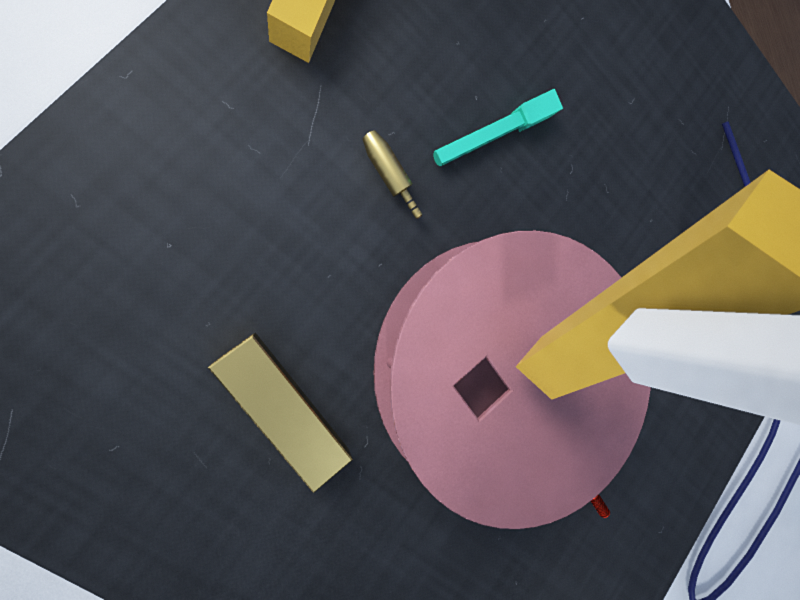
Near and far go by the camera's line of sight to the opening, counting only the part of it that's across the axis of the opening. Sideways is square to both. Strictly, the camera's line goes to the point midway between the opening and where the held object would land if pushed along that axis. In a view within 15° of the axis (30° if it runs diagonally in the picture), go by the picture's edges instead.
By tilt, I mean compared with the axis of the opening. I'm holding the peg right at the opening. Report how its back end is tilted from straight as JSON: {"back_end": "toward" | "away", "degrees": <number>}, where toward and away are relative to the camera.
{"back_end": "toward", "degrees": 18.4}

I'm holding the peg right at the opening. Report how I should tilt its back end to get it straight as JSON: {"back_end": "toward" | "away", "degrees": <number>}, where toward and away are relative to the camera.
{"back_end": "away", "degrees": 18.4}

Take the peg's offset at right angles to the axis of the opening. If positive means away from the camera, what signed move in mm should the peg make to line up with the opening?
-15.0 mm

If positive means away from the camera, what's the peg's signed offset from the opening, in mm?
+15.0 mm

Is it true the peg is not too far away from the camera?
No

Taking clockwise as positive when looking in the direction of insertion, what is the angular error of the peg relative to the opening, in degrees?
-3.9°

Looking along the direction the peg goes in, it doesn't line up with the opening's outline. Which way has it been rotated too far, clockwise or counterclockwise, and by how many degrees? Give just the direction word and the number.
counterclockwise 3.9

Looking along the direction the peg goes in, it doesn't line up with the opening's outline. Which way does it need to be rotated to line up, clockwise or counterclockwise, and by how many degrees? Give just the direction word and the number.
clockwise 3.9

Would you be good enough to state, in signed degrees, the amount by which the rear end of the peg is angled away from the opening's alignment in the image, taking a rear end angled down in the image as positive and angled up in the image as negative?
-18.3°

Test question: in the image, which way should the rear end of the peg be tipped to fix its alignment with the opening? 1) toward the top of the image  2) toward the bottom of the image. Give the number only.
2

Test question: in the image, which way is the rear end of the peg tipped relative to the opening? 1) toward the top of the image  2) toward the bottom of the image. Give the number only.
1

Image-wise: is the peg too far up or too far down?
Too far up

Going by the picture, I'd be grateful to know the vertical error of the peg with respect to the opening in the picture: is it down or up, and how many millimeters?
Up, 16.3 mm

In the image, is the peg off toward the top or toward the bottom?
Top
